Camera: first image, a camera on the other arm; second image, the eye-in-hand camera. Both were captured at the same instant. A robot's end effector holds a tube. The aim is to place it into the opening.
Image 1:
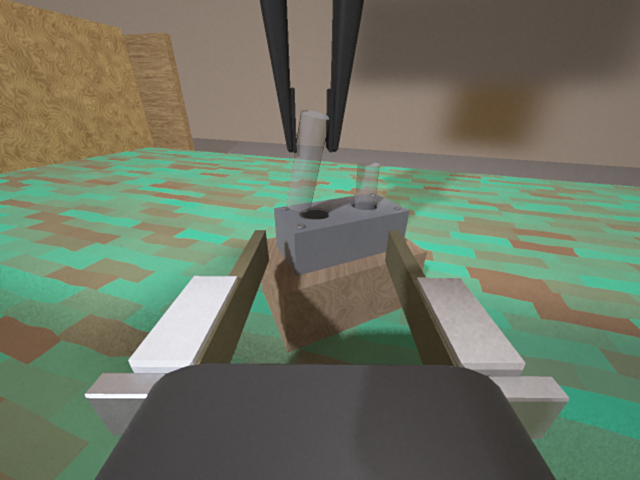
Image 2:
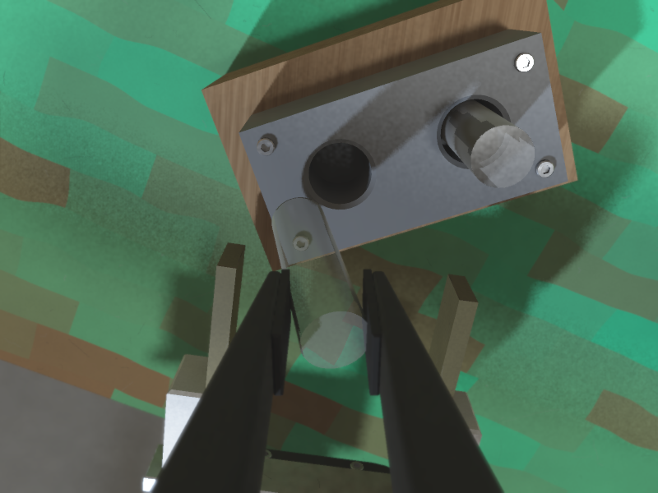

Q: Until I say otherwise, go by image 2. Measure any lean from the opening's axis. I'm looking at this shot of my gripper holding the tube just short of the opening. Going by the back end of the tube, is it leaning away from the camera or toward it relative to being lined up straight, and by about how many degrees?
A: Away from the camera, 9°

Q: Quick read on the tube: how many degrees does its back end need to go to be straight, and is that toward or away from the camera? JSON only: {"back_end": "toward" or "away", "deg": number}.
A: {"back_end": "toward", "deg": 9}

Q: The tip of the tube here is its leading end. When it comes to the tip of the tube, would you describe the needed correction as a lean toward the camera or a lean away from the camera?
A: Away

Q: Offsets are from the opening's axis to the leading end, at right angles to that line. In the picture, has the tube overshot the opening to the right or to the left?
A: It has overshot to the left.

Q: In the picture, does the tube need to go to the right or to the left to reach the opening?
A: It needs to go to the right.

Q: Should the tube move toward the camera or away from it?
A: toward

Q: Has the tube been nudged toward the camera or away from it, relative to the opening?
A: Away from it

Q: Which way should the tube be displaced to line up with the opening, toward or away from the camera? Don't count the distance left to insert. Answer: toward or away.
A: toward

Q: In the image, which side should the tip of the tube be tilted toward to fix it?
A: Right
